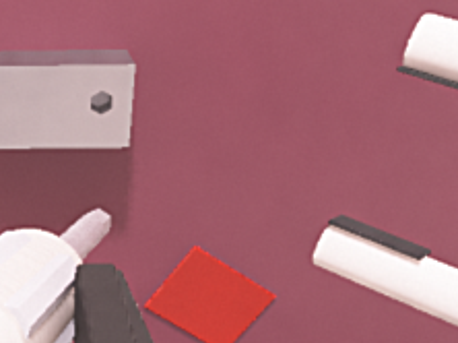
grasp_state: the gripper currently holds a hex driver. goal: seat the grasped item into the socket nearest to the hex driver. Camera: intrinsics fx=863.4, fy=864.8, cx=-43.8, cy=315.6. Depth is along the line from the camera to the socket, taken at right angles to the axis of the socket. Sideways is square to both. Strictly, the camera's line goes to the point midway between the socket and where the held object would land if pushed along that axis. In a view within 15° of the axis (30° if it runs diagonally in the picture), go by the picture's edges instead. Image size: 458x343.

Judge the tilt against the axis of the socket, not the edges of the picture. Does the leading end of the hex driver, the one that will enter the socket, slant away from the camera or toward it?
away

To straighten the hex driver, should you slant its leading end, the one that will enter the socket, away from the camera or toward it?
toward

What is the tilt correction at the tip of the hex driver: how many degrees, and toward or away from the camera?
17° toward the camera

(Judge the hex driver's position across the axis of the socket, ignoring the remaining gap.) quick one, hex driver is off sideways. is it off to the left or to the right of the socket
to the left

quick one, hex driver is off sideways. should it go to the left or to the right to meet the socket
to the right

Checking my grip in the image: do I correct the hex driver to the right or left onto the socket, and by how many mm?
Right, 11.3 mm

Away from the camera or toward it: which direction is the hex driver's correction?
Toward the camera.

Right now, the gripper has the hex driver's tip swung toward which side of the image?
Right

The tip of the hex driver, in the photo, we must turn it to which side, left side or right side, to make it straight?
left
